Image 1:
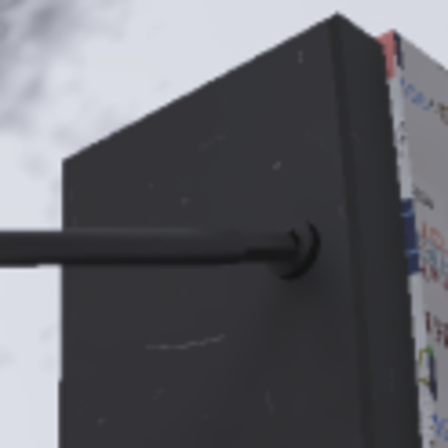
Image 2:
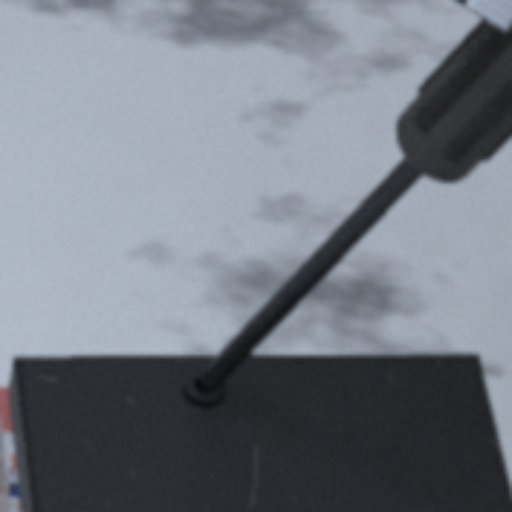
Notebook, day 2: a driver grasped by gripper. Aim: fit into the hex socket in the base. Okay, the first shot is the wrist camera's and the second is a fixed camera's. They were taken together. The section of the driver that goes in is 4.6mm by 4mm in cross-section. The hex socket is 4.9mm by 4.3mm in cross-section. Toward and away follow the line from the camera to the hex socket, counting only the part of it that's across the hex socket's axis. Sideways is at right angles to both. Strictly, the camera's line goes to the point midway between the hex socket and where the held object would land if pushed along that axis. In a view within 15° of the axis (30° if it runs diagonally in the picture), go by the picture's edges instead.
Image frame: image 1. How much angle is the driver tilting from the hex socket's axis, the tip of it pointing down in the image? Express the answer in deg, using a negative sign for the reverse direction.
-20

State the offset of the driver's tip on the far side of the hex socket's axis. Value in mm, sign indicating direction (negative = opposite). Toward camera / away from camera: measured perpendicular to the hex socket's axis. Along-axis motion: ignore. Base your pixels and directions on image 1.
-0.8

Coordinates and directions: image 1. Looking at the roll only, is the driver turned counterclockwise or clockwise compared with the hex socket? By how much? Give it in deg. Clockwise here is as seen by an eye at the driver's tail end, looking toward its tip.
Hard to tell from this view: somewhere between 38 degrees clockwise and 2 degrees clockwise. A closer look or another angle would help.
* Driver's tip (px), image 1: (286, 247)
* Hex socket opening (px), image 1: (287, 246)
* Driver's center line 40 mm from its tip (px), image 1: (56, 248)
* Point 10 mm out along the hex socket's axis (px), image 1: (241, 219)
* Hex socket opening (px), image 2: (205, 384)
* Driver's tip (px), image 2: (208, 380)
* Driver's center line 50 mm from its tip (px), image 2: (334, 249)
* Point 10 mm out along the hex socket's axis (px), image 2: (212, 350)
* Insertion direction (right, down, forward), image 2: [-0.21, 0.64, 0.74]
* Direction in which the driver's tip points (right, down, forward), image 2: [-0.51, 0.47, 0.72]
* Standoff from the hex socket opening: 0.8 mm
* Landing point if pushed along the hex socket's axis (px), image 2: (208, 383)
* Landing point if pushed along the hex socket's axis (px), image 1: (290, 249)

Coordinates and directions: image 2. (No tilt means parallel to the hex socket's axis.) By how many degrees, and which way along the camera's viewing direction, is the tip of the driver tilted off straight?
5° away from the camera
